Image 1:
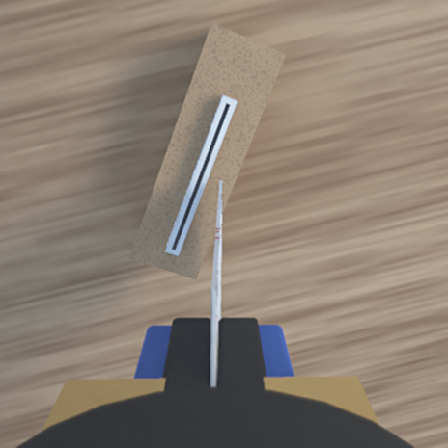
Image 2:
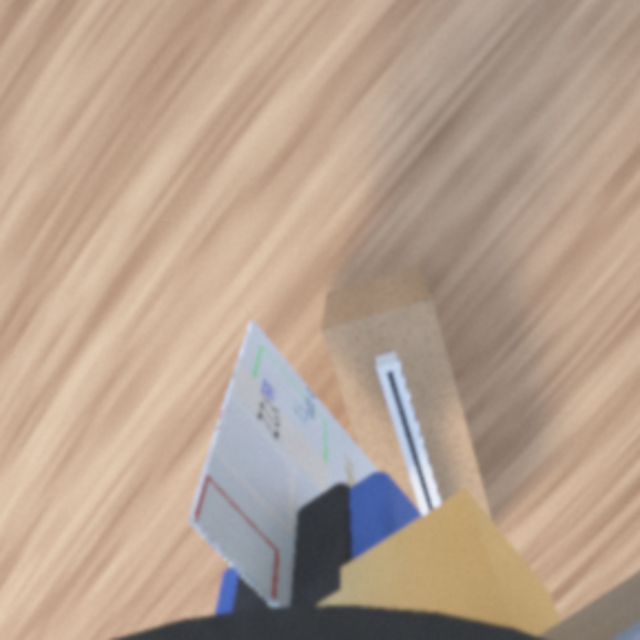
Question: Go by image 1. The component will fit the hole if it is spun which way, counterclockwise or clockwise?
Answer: clockwise

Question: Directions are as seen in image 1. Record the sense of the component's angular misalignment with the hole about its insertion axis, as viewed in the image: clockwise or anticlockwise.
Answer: anticlockwise

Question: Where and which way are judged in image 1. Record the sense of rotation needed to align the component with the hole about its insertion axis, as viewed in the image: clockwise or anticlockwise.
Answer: clockwise

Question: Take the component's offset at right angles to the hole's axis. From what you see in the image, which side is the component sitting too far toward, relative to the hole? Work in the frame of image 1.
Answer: The right

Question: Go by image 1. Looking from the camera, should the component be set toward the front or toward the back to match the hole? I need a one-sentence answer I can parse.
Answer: It should be set toward the front.

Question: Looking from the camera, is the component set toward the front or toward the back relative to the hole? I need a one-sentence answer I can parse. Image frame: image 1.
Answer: It is set toward the back.

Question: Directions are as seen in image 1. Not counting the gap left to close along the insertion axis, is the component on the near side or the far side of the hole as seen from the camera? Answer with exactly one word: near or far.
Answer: far

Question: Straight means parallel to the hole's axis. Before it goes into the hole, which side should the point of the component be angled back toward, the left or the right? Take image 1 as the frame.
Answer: It should be angled back toward the left.

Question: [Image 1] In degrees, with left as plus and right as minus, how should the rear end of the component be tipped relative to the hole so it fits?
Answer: -3°

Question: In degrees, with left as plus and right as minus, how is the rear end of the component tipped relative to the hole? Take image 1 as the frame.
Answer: +3°
